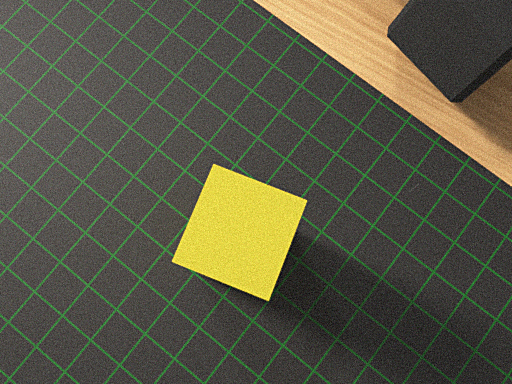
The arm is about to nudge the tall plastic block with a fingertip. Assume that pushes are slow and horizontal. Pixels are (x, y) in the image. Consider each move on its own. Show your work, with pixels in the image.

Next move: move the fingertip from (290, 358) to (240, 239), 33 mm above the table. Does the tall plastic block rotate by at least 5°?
Center of mass: (242, 241)
The line of the push goes through the center of mass.
That leaves almost no lever to turn it.
Answer: No

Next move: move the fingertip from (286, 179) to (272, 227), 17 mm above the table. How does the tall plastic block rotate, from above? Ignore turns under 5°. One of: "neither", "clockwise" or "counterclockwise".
Center of mass: (242, 241)
Looking along the push, its line passes 9 mm left of the center of mass.
Pushing on the left turns it clockwise.
Answer: clockwise
